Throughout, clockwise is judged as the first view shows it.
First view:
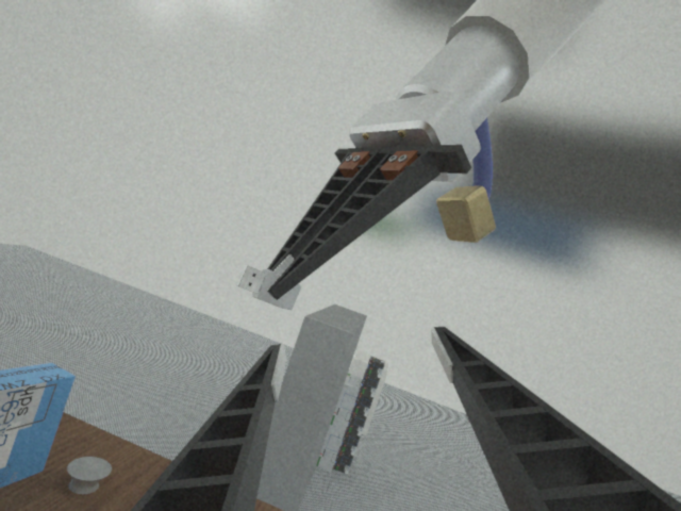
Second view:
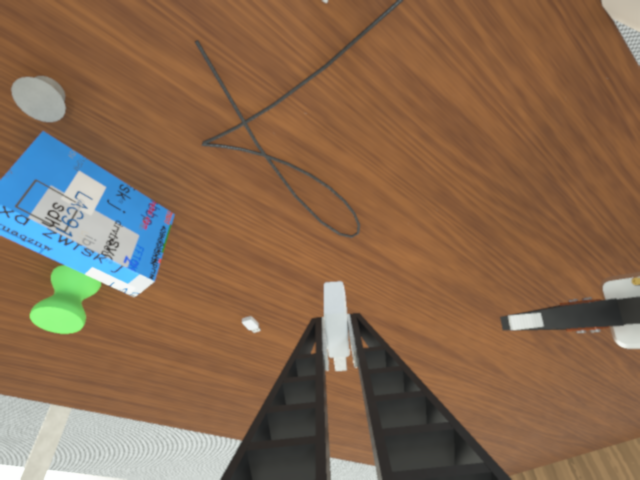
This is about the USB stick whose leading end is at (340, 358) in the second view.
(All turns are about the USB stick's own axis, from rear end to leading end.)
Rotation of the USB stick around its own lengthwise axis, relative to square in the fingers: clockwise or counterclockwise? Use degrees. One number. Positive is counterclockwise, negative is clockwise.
4
